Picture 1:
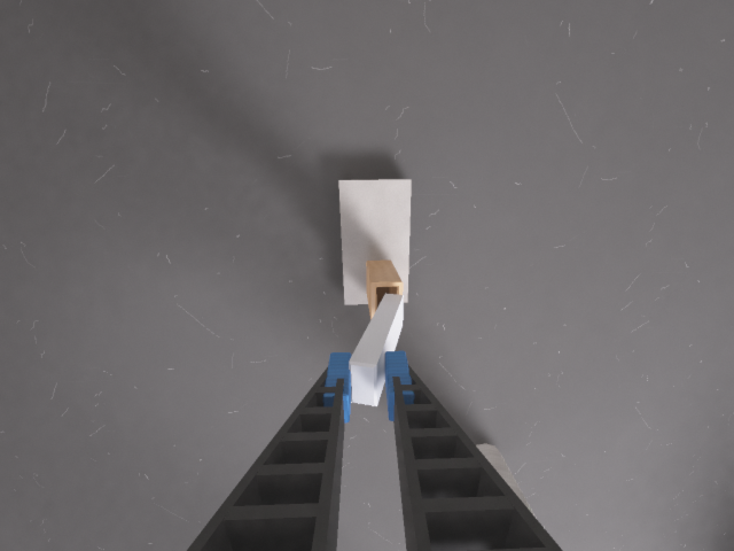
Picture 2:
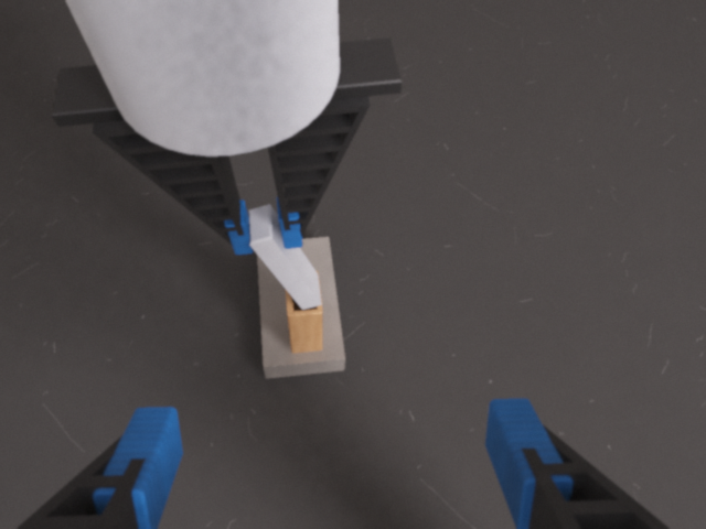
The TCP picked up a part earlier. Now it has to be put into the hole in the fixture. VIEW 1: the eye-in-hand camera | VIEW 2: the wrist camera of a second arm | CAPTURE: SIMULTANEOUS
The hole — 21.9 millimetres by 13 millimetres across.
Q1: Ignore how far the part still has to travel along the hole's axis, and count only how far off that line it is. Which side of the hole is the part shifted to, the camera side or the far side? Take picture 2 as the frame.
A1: The camera side, 1.9 mm.
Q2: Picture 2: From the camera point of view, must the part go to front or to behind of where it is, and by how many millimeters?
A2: To behind, 1.9 mm
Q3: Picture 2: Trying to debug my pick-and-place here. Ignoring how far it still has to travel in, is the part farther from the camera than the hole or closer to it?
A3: Closer
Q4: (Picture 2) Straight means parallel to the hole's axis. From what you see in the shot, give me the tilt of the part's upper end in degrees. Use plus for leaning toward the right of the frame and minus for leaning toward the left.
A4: -18°
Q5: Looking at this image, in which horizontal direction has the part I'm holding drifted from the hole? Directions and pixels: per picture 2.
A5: To the right.
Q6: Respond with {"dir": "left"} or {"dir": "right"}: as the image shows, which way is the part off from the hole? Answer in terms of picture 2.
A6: {"dir": "right"}
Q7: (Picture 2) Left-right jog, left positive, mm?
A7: 4.5 mm
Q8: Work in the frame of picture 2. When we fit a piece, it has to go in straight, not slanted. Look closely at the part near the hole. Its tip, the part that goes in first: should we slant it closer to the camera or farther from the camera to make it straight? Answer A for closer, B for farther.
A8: A
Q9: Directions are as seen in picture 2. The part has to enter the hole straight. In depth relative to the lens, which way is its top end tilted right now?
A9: Toward the lens
